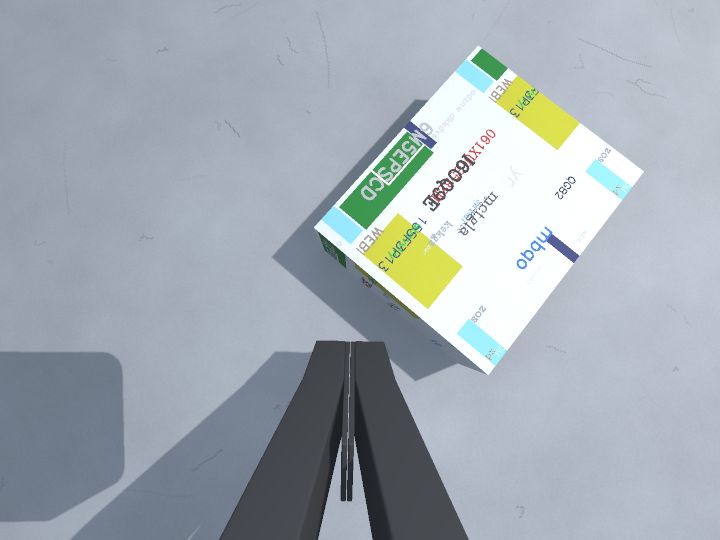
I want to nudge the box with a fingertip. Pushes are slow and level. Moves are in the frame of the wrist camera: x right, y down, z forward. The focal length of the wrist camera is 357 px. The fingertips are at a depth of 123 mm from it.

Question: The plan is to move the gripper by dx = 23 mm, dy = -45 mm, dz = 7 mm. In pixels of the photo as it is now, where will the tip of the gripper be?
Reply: (412, 237)

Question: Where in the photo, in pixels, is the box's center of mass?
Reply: (467, 213)

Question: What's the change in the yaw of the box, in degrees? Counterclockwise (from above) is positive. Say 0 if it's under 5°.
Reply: -9

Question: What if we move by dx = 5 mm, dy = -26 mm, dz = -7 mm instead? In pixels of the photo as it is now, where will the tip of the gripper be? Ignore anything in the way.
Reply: (365, 291)

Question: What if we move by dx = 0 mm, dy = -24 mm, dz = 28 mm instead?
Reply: (352, 292)

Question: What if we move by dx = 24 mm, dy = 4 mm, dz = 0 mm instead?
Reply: (419, 376)

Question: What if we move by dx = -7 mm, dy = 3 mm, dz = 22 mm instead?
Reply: (334, 358)

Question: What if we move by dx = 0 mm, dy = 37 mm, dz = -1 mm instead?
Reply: (349, 473)

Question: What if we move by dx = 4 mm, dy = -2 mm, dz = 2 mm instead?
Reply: (361, 358)
